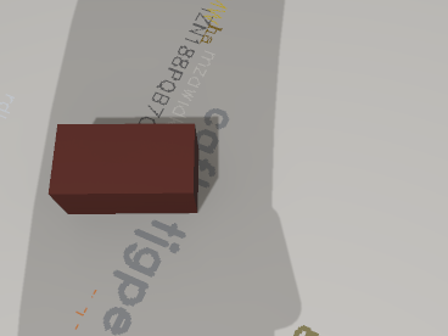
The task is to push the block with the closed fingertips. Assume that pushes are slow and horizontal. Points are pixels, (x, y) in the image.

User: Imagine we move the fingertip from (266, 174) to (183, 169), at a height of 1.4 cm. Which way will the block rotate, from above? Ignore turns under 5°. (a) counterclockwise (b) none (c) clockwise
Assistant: b
